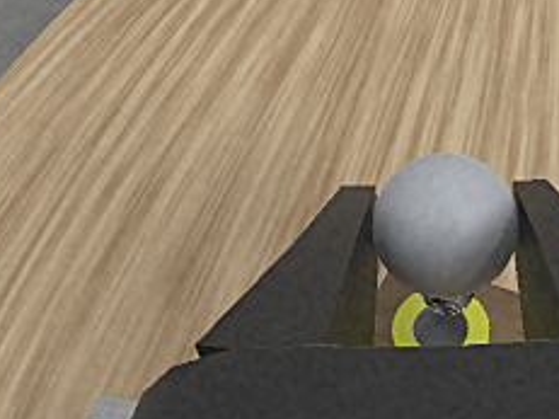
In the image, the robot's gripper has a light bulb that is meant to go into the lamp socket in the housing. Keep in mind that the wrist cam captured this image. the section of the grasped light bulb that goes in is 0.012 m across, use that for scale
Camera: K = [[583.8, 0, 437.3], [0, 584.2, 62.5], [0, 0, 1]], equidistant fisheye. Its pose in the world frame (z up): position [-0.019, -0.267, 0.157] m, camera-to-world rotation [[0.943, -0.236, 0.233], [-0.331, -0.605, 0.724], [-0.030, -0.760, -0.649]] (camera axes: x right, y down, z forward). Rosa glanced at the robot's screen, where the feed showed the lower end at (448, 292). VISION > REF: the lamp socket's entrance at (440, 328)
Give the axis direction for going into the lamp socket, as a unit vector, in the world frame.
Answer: [0.00, 0.00, -1.00]

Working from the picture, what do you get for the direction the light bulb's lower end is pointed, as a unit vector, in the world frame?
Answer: [0.00, 0.00, -1.00]

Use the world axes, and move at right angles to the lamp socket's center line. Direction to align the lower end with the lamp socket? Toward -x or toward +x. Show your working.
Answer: Move to the right ≈ -2.1 mm, along [0.96, -0.29, 0.00]
Move away from the viewer ≈ -3.9 mm, along [0.29, 0.96, 0.00]
x: -2.1 × 0.96 + -3.9 × 0.29 = -3.1 mm
So: -x

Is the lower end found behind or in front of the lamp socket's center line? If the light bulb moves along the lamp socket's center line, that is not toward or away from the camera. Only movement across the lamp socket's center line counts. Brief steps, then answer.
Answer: Lower end at (448, 292), lamp socket at (440, 328)
Gap along the axis ≈ 11.1 mm
Pushed straight in, it lands at (449, 313)
Its miss has a component of 14.5 px away from the viewer
Scale that way ≈ 3.72 px/mm
Offset = 14.5 / 3.72 = 3.9 mm
So: Behind

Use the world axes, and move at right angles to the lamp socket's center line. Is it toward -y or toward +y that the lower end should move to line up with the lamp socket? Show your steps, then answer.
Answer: Move to the right ≈ -2.1 mm, along [0.96, -0.29, 0.00]
Move away from the viewer ≈ -3.9 mm, along [0.29, 0.96, 0.00]
y: -2.1 × -0.29 + -3.9 × 0.96 = -3.1 mm
So: -y

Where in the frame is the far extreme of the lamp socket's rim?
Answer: (439, 303)

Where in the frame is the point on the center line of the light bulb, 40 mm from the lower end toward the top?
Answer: (443, 186)

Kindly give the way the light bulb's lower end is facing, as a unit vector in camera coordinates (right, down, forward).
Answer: [0.03, 0.76, 0.65]

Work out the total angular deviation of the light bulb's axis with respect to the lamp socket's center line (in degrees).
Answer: 0 deg
